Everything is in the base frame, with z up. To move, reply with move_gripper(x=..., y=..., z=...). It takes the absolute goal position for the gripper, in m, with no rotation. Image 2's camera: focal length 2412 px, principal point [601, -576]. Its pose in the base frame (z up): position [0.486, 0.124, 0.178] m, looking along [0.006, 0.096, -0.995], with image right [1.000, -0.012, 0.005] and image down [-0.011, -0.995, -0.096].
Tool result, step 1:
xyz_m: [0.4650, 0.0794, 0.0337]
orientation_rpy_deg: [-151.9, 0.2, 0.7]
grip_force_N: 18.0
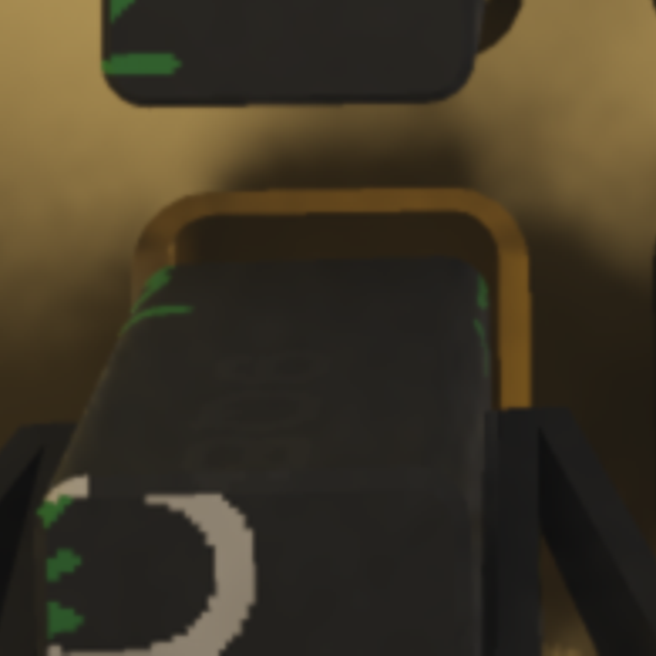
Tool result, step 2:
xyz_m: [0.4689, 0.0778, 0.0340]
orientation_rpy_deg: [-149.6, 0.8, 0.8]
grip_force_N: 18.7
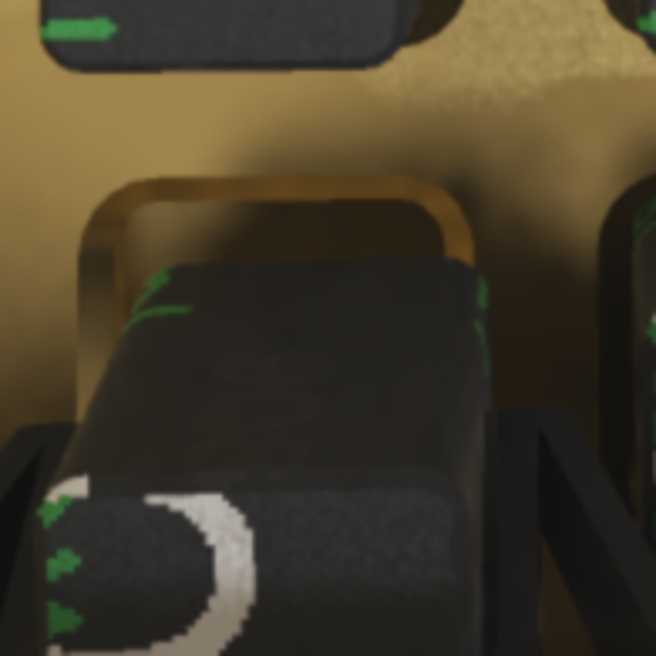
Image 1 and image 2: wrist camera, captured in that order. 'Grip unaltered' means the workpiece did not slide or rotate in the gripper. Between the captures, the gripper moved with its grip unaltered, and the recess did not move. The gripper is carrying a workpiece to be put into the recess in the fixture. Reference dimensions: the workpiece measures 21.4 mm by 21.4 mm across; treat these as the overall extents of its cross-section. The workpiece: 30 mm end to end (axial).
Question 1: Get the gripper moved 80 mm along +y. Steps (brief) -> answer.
Now at [0.4689, 0.0778, 0.0340]
Move by [0.0000, 0.0800, 0.0000]
x: 0.4689 + 0.0000 = 0.4689
y: 0.0778 + 0.0800 = 0.1578
z: 0.0340 + 0.0000 = 0.0340
Answer: move_gripper(x=0.4689, y=0.1578, z=0.0340)

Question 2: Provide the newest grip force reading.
18.7 N
